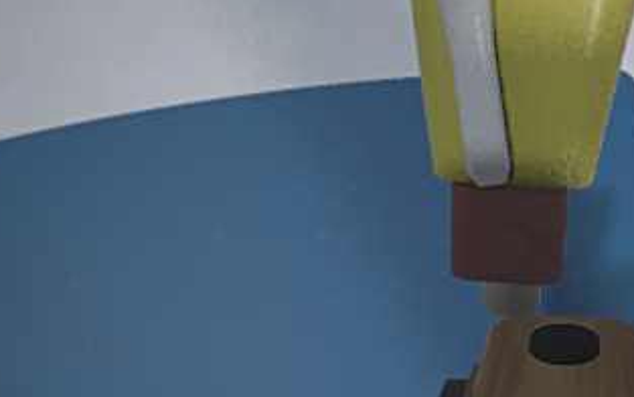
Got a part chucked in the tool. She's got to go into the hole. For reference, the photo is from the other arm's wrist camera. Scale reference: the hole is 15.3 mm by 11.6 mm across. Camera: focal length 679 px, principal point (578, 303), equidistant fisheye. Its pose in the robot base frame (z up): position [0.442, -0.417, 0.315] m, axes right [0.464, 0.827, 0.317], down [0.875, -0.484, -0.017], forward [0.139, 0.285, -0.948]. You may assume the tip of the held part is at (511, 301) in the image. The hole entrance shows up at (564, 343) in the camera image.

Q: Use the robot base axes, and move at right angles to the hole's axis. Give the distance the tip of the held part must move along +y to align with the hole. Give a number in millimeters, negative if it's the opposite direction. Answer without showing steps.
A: 5.4
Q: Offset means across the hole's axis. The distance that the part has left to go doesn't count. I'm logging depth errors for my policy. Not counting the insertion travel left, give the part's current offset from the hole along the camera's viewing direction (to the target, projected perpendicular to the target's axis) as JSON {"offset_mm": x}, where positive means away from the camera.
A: {"offset_mm": 5.1}
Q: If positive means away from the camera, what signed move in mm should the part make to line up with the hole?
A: -5.1 mm
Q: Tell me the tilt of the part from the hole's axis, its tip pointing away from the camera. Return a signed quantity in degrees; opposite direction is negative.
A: 0.0
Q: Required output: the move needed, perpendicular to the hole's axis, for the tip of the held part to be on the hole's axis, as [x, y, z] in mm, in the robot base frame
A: [5.6, 5.4, 6.8]
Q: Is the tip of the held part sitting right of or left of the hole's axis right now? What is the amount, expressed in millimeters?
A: left, 8.9 mm
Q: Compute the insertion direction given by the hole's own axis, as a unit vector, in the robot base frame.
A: [0.84, -0.36, -0.40]
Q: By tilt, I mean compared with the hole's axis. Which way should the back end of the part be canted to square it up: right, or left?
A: It should be canted left.
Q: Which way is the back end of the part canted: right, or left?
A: It's canted right.
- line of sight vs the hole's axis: 63.2°
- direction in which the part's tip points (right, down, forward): [-0.08, 0.92, 0.39]
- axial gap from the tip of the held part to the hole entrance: 5.0 mm
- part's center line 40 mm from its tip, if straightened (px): (514, 57)
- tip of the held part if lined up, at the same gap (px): (565, 315)
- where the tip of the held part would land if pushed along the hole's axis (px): (511, 329)
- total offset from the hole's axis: 10.3 mm
